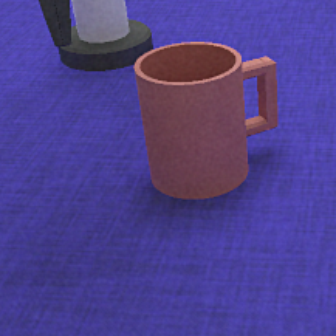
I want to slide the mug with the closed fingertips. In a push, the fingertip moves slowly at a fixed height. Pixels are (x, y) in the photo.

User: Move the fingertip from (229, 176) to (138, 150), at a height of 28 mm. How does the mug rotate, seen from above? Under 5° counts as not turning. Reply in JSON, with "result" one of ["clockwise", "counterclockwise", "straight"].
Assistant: {"result": "clockwise"}
